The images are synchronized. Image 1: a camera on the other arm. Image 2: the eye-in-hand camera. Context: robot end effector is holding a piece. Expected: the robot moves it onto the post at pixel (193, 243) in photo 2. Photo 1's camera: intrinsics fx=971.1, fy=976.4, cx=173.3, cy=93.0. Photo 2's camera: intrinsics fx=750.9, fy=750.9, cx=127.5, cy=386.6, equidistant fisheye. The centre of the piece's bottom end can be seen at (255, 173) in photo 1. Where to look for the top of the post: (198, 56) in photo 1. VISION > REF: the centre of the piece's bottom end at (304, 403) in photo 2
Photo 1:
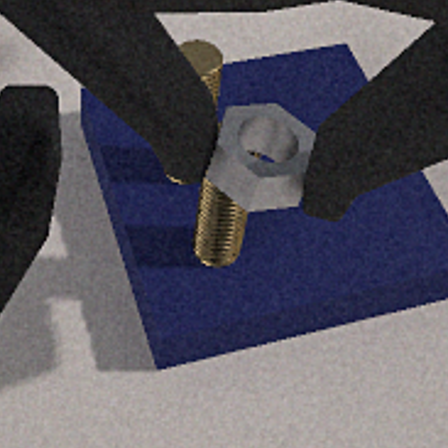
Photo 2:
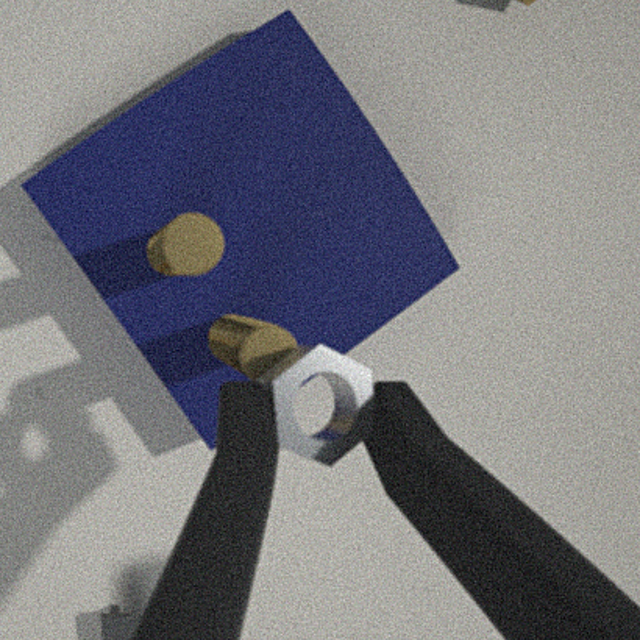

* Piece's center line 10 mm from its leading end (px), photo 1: (268, 139)
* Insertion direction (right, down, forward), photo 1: [-0.07, 0.69, 0.73]
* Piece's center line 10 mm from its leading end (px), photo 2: (325, 406)
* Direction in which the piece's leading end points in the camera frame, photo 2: [-0.15, -0.03, 0.99]
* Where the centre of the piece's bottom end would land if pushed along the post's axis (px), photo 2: (302, 401)
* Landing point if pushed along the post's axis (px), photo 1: (254, 179)
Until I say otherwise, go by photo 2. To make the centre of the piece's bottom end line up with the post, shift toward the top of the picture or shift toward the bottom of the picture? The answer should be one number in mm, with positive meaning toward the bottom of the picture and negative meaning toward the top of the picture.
-29.9
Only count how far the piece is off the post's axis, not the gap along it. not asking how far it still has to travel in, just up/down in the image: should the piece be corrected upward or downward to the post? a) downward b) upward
b
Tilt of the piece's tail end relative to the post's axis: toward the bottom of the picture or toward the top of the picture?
Up
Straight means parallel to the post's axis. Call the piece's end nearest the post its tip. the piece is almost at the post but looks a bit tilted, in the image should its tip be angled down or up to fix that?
its tip should be angled up.
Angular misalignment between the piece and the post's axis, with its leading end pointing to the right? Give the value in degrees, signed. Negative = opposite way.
-6
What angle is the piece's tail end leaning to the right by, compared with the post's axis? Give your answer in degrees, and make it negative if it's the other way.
6
